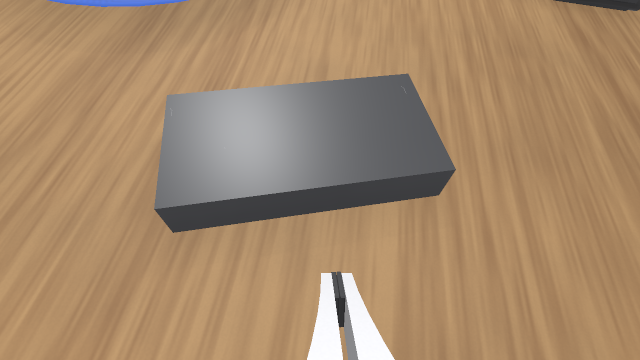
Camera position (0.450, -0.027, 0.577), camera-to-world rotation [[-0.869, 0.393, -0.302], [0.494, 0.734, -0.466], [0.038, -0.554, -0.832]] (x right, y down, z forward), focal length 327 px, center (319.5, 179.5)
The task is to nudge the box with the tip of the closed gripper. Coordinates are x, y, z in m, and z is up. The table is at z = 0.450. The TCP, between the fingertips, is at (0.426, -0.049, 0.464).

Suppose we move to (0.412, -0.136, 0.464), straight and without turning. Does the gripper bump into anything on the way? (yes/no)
yes
